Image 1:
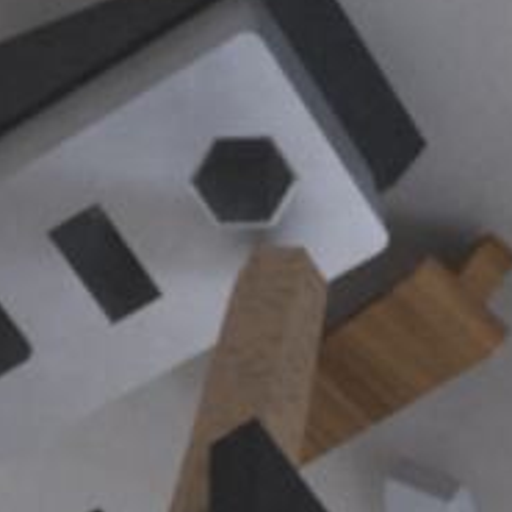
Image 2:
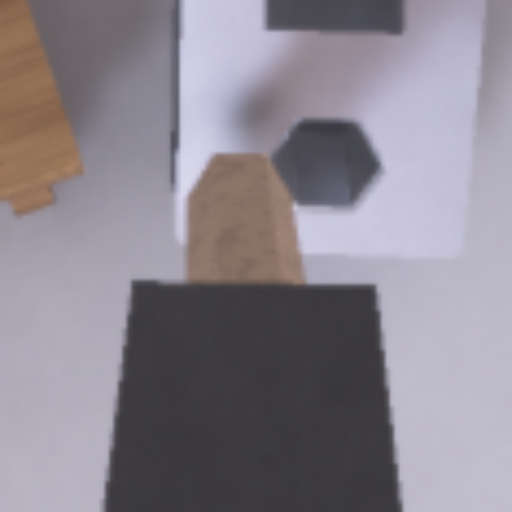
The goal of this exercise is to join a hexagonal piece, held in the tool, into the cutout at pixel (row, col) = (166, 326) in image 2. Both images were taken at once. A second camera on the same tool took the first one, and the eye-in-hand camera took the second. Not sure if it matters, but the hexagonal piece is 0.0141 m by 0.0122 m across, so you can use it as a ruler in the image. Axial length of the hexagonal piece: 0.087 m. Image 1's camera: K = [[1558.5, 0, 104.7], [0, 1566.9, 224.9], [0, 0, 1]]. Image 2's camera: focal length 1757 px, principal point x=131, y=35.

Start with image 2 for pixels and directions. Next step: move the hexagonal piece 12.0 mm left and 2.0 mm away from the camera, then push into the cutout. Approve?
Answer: Not yet. That move goes the wrong way. Swing the hexagonal piece's rear end 2.5° left and 8.0° away from the camera, pivoting on its tip. Shift the hexagonal piece 12.0 mm right and 2.0 mm away from the camera. Then guide it straight in.

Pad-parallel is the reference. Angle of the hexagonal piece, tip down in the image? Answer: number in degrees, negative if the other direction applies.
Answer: 8.1

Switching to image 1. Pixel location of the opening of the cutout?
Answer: x=243, y=183

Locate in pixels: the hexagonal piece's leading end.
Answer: x=281, y=281

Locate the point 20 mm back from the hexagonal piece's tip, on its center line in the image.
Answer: x=265, y=349

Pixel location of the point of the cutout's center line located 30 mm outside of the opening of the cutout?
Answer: x=246, y=265

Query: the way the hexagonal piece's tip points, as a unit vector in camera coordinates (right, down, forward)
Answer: [0.20, -0.43, 0.88]

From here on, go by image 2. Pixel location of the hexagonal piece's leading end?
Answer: x=239, y=195

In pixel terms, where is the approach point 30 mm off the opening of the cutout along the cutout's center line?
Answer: x=334, y=277

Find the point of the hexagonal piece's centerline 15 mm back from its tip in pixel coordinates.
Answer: x=242, y=236

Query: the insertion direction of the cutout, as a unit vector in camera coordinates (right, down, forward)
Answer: [0.07, -0.39, 0.92]

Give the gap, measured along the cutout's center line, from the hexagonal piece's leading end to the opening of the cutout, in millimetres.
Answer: 11.6

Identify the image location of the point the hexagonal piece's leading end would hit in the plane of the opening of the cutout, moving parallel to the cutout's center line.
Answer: x=240, y=155

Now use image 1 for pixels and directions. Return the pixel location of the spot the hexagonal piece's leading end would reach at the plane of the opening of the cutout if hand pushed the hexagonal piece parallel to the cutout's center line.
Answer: x=278, y=248

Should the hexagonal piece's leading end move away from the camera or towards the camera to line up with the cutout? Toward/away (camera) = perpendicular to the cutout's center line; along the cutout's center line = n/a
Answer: Towards
